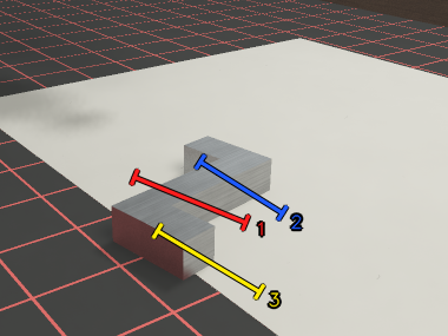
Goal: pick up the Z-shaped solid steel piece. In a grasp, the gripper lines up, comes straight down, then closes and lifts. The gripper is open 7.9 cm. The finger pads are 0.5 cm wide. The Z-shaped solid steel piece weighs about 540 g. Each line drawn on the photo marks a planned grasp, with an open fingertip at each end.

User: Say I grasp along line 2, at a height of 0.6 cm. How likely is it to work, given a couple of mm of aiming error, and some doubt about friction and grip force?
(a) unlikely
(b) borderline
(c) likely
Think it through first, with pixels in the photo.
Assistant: Open fingertips: (200, 161) and (282, 213)
Way in: a finger hits the Z-shaped solid steel piece at (196, 142).
Answer: a
